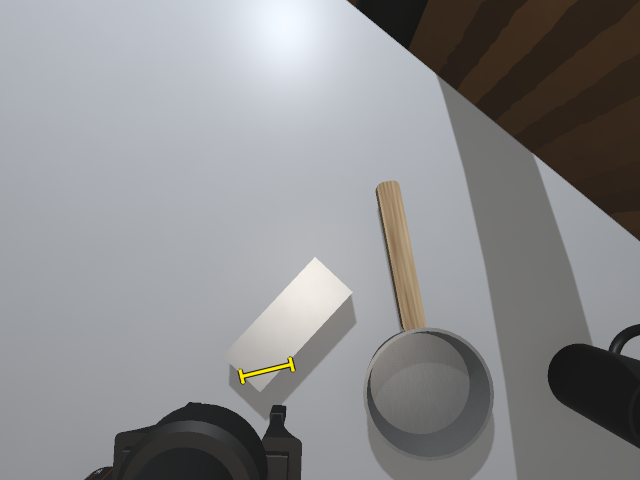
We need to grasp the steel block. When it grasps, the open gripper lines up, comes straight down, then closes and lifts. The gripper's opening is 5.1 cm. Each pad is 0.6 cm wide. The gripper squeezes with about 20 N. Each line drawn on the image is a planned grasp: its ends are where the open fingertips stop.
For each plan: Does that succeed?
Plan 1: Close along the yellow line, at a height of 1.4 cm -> No.
